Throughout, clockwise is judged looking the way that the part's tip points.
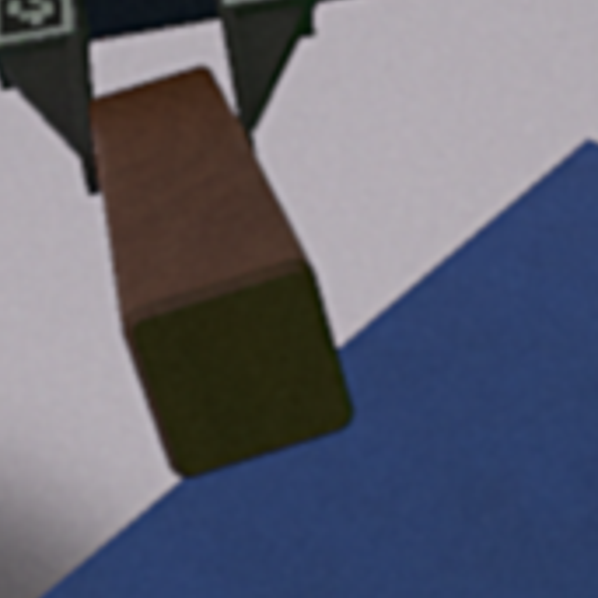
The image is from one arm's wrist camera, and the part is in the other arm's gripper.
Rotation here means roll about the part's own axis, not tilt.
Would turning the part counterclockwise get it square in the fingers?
yes
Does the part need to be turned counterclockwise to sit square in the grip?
yes
